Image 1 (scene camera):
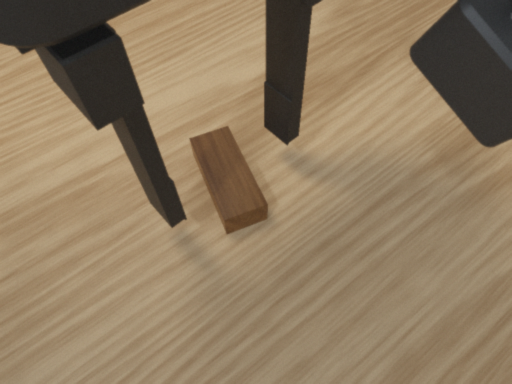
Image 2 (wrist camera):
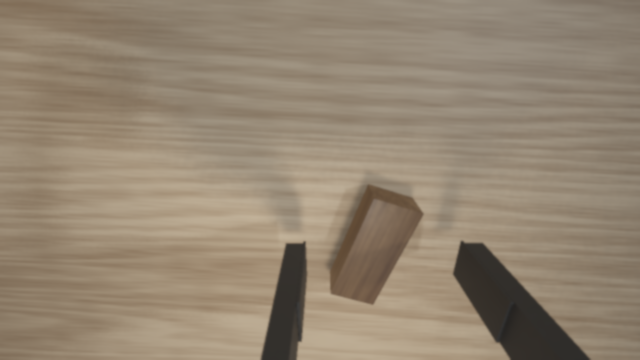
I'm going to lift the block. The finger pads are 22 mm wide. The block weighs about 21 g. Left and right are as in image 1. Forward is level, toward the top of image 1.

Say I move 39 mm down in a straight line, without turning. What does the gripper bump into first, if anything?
The table
